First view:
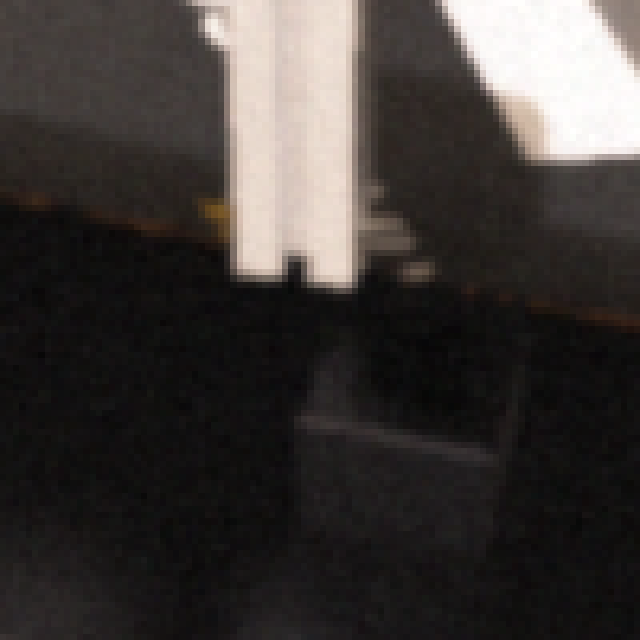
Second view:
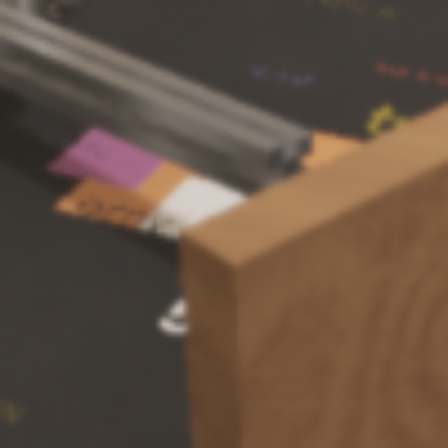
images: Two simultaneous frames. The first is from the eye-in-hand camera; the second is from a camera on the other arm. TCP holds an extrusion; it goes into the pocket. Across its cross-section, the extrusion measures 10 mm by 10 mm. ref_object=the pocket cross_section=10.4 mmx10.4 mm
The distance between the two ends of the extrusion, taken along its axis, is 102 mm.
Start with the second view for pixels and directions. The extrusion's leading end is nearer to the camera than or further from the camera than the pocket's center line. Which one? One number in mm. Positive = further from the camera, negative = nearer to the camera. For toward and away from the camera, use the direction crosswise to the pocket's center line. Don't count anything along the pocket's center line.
-7.2

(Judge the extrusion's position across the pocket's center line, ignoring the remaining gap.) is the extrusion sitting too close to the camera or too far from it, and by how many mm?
too close to the camera, 7.2 mm

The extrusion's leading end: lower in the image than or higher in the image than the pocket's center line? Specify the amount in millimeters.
8.3 mm lower

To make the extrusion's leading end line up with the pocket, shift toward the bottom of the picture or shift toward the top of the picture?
Up

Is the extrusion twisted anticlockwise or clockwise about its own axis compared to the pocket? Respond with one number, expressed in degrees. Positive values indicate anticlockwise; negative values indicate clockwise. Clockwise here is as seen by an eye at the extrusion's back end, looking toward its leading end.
5

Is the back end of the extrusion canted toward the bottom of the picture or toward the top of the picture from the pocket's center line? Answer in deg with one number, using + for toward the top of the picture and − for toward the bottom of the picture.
-4

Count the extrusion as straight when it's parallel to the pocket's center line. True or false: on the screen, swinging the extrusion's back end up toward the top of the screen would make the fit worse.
False
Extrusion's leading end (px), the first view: (304, 234)
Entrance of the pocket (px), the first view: (417, 358)
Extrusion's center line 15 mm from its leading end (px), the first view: (303, 123)
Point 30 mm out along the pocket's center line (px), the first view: (430, 166)
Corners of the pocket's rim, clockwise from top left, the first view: (374, 301), (485, 323), (461, 417), (347, 394)
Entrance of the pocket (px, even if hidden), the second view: (402, 172)
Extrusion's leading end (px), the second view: (291, 170)
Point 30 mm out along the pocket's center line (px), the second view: (275, 104)
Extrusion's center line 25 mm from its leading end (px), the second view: (187, 125)
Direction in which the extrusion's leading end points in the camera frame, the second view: [0.76, 0.34, -0.55]
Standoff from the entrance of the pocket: 14.1 mm
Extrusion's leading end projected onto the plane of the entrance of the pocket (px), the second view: (352, 204)
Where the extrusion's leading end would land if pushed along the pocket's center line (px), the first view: (304, 321)
